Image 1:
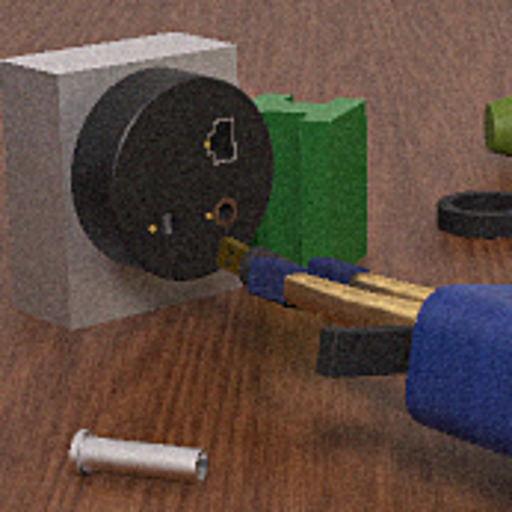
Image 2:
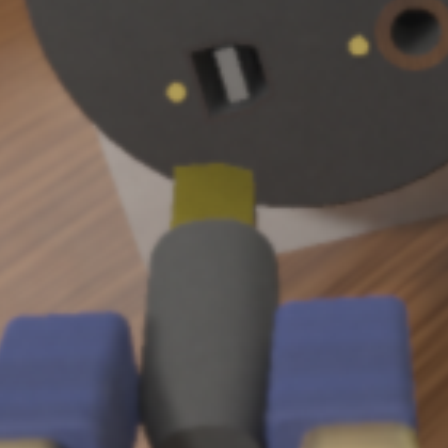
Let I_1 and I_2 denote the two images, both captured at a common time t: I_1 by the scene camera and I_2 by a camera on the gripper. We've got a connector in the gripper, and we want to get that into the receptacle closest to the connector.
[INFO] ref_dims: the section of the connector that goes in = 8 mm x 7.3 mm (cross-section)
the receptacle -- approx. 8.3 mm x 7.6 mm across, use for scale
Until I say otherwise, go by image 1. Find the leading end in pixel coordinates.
(227, 250)
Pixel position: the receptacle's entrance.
(169, 224)
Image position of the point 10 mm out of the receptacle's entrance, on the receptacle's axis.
(189, 230)
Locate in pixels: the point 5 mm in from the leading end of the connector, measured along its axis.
(238, 256)
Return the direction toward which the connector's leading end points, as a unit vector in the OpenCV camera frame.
[-0.67, -0.40, 0.63]
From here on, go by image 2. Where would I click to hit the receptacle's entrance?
(231, 77)
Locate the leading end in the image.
(217, 197)
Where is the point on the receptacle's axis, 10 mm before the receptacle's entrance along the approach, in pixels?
(224, 108)
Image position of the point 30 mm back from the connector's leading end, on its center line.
(211, 405)
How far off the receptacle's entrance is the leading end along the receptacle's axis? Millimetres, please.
27.6 mm
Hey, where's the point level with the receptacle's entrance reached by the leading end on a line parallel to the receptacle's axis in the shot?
(237, 97)
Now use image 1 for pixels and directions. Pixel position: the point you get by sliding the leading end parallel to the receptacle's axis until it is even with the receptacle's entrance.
(169, 232)
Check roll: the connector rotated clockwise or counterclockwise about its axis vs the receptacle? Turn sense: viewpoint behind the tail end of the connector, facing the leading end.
clockwise
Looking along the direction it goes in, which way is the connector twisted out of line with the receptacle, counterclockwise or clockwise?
It's twisted 11.1° clockwise out of line.
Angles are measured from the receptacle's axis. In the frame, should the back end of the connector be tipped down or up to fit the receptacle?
up
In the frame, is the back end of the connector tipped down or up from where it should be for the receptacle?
down
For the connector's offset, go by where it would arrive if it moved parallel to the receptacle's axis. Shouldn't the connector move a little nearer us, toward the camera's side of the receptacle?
Yes
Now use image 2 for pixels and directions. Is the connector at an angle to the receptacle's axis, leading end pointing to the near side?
yes
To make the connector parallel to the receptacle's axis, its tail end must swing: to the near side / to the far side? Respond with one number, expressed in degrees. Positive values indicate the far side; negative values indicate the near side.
-7.9
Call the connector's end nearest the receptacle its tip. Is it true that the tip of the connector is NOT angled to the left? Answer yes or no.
no
